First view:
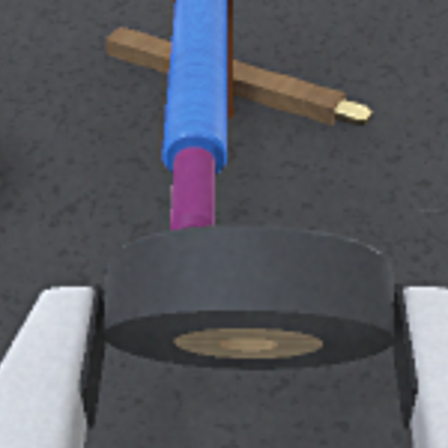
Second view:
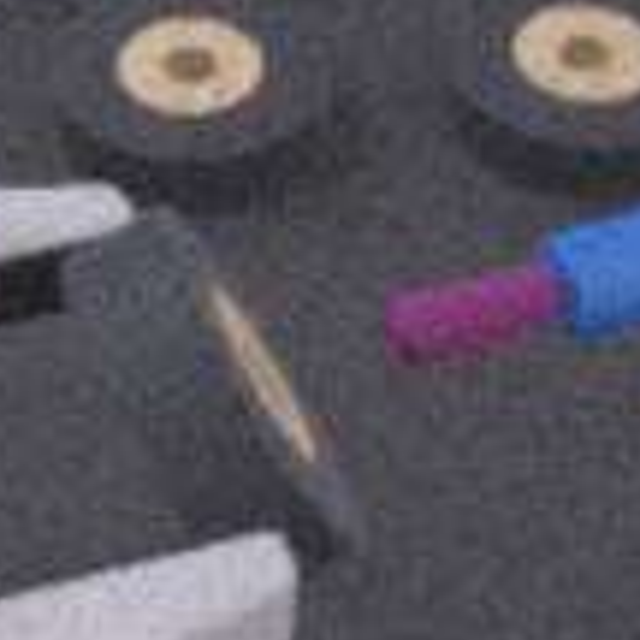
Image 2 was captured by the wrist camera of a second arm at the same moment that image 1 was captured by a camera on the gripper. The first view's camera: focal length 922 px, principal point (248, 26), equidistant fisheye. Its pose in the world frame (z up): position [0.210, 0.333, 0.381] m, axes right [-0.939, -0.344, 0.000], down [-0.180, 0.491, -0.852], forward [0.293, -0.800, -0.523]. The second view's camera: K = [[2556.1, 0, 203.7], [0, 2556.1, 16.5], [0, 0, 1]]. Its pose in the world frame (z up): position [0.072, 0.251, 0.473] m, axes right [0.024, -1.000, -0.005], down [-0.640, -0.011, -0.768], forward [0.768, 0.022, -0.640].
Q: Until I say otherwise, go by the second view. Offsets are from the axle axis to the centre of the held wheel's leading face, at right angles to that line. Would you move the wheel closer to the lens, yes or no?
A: No
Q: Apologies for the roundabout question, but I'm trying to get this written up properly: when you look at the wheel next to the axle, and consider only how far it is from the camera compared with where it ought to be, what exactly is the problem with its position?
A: It's too close to the camera
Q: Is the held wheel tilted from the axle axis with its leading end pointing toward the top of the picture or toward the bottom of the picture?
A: Up
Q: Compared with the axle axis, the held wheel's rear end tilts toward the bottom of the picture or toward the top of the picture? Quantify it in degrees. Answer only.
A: 15.4° down
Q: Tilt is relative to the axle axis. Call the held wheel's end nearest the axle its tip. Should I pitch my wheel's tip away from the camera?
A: Yes.
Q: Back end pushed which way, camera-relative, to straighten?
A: Toward the camera.
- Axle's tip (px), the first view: (191, 235)
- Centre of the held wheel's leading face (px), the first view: (249, 268)
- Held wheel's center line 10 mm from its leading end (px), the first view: (248, 339)
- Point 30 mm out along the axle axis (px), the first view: (187, 387)
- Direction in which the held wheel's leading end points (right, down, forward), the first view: [0.02, -0.85, 0.52]
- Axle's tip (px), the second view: (389, 338)
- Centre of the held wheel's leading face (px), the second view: (263, 371)
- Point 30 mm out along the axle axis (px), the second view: (115, 414)
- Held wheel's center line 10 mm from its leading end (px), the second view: (175, 424)
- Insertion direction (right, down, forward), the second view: [0.94, -0.22, 0.26]
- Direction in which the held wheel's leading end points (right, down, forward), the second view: [0.85, -0.53, -0.08]
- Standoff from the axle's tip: 17.6 mm
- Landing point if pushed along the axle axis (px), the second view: (429, 325)
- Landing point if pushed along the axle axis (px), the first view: (247, 184)
